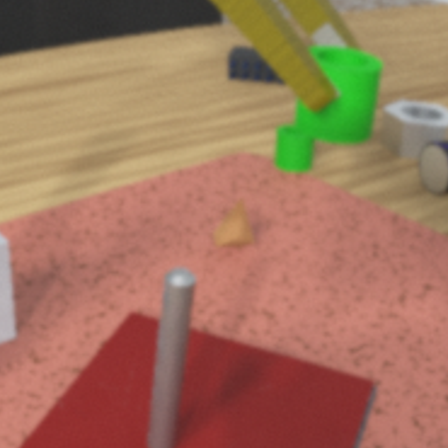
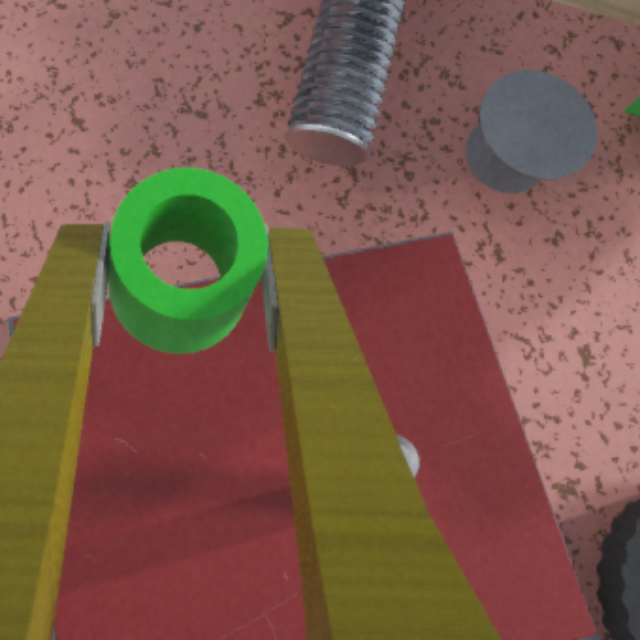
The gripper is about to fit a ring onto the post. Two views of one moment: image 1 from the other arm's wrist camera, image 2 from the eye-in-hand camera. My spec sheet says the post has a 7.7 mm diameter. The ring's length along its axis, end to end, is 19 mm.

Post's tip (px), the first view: (181, 271)
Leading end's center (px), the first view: (332, 129)
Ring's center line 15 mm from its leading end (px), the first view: (340, 72)
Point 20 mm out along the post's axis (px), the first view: (189, 196)
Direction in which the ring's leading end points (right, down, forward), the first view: [-0.02, 0.82, 0.58]
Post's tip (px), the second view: (397, 458)
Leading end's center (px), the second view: (177, 283)
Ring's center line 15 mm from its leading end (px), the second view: (186, 249)
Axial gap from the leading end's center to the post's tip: 32.3 mm
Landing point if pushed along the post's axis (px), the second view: (170, 339)
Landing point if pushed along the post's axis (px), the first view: (312, 243)
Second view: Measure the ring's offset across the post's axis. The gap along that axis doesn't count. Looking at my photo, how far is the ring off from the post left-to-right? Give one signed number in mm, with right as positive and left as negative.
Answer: -36.2 mm
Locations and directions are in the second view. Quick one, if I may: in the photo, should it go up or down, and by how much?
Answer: Down, 18.9 mm
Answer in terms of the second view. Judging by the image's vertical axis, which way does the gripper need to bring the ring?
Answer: Down
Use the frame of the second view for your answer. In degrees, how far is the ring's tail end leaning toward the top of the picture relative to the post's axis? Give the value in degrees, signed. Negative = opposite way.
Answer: 0
